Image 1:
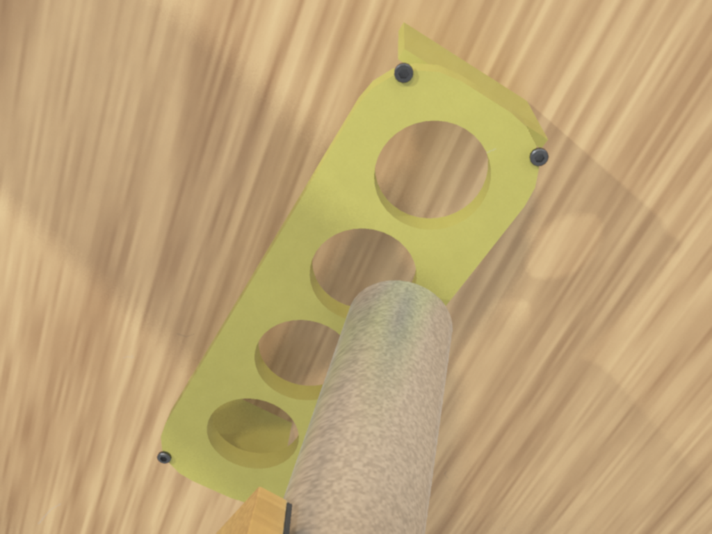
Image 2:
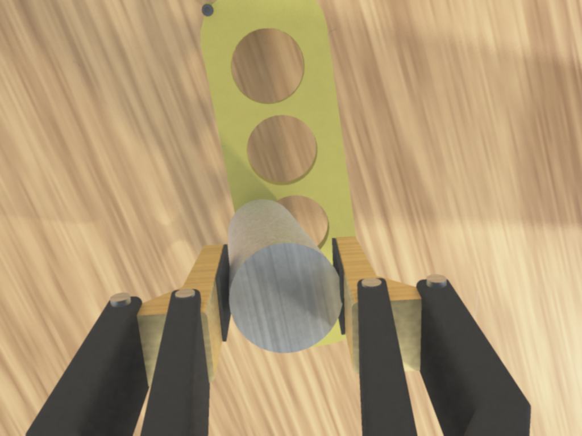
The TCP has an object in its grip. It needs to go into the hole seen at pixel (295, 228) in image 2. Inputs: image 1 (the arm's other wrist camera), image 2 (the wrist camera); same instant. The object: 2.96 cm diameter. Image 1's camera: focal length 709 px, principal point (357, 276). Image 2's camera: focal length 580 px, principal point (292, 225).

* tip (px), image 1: (399, 324)
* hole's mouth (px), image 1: (362, 276)
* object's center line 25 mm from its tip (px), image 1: (385, 383)
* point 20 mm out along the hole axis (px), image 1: (359, 314)
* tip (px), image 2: (262, 233)
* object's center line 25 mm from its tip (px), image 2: (266, 243)
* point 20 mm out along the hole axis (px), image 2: (297, 242)
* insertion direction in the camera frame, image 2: [-0.04, -0.29, 0.96]
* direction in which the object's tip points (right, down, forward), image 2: [-0.11, -0.15, 0.98]
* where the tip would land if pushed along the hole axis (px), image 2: (262, 227)
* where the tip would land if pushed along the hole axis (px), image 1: (399, 307)
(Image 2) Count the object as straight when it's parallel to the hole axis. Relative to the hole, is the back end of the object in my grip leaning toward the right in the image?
Yes
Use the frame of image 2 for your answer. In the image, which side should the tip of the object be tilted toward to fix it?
Right
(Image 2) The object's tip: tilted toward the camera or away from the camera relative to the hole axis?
away
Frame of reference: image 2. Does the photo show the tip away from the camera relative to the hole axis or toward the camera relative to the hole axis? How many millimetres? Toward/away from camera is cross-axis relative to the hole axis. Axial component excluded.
2 mm toward
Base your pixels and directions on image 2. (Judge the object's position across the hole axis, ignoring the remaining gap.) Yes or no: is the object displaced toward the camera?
Yes
